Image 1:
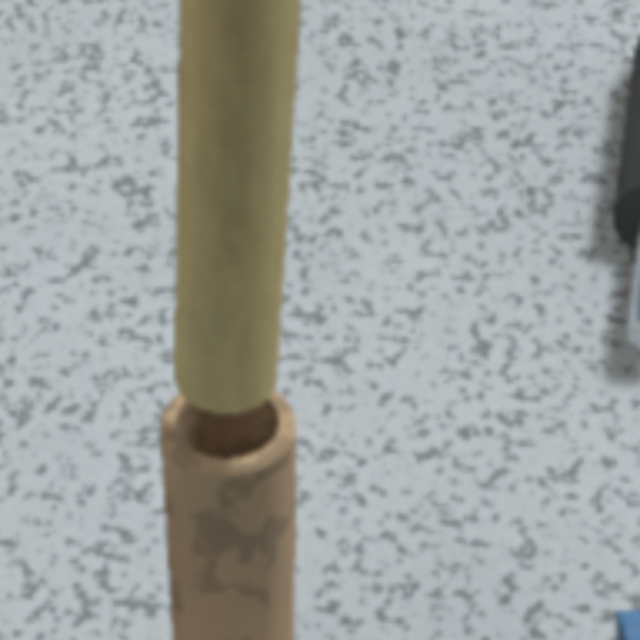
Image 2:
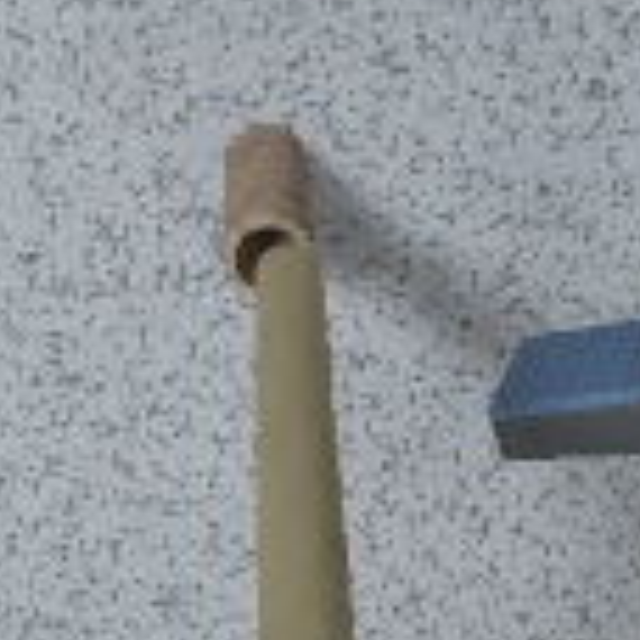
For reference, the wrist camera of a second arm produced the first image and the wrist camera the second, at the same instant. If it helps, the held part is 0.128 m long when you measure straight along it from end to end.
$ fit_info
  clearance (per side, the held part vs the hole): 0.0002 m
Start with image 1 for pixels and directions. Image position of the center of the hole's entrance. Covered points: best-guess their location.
(227, 421)
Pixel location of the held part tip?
(225, 375)
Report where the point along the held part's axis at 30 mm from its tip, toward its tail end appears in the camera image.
(238, 33)
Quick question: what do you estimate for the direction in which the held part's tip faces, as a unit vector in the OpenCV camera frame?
[-0.02, 0.66, 0.75]
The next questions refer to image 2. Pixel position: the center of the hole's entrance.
(269, 258)
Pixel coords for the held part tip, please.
(289, 276)
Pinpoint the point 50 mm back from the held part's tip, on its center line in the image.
(297, 459)
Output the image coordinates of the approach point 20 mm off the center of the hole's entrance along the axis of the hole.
(271, 329)
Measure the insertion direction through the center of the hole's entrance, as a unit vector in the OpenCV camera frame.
[-0.01, -0.49, 0.87]
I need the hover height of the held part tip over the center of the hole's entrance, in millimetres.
7 mm
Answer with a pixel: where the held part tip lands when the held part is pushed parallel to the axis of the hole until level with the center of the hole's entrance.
(288, 253)
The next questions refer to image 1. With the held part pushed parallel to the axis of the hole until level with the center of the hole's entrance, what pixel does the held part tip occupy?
(227, 442)
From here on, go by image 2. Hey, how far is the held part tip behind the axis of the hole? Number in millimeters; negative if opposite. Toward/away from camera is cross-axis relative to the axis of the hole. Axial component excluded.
-1
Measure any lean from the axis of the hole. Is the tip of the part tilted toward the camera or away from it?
away
